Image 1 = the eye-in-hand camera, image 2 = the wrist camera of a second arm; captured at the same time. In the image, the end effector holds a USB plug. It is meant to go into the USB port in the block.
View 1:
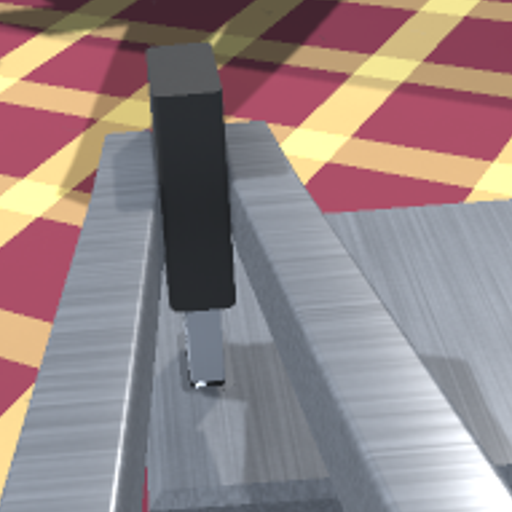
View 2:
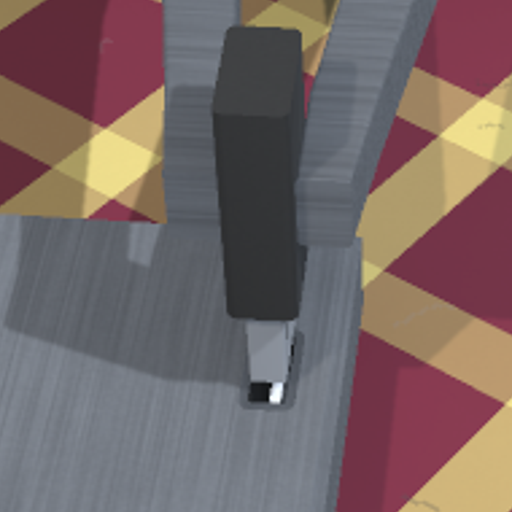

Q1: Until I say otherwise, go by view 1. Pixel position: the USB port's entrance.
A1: [204, 360]
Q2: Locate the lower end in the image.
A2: [204, 356]
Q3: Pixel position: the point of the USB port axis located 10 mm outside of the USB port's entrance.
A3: [200, 297]
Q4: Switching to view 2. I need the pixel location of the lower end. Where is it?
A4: [273, 349]
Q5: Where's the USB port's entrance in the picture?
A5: [271, 368]
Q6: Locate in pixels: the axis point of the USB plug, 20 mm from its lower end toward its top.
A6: [266, 226]
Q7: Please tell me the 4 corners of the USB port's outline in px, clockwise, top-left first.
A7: [259, 334], [296, 336], [285, 404], [247, 402]
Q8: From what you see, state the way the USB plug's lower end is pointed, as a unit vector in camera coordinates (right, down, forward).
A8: [-0.04, 0.65, 0.76]
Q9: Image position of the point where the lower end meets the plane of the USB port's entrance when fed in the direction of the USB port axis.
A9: [273, 359]
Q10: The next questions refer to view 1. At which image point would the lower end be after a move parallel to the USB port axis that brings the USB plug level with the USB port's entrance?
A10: [205, 367]
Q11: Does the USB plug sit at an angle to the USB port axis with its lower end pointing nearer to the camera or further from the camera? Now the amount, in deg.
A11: 0°
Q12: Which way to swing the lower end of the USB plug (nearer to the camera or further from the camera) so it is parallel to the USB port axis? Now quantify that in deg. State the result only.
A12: 0°
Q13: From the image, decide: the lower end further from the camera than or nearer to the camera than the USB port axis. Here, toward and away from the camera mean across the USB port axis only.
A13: nearer
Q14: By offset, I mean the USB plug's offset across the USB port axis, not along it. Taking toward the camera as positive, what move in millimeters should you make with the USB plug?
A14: -2 mm
